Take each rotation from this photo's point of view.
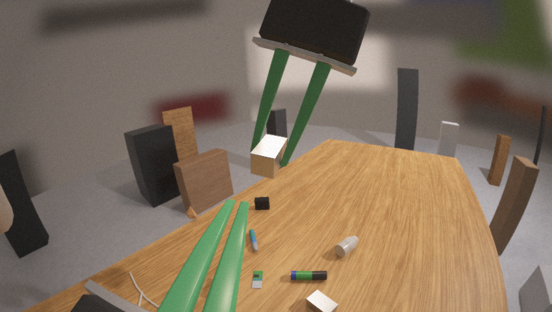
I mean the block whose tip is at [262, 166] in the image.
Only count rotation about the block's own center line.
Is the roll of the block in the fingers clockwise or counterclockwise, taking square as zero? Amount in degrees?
12 degrees counterclockwise
